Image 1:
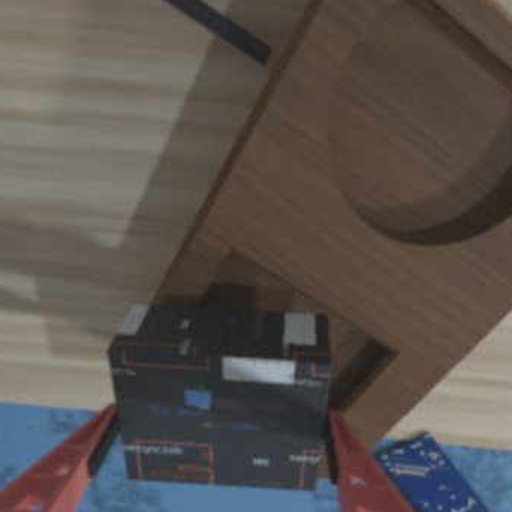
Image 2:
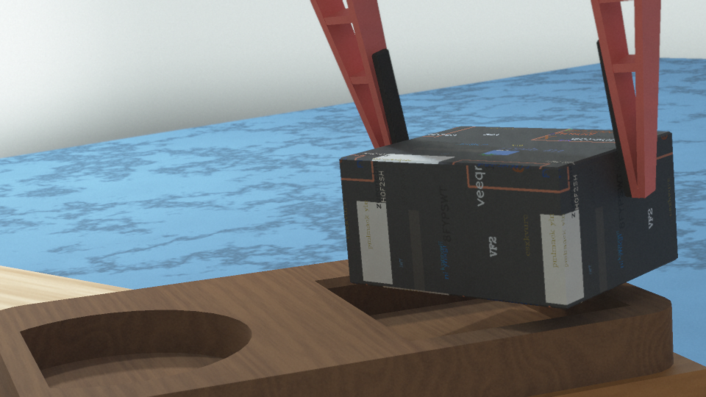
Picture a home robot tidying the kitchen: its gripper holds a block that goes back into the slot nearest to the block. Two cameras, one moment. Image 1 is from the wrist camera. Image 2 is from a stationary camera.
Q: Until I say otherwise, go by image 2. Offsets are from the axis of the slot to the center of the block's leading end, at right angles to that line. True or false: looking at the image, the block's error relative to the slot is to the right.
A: True
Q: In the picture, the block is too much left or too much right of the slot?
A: Too much right
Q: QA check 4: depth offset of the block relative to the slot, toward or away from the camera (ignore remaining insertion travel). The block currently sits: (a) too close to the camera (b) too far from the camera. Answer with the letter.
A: a
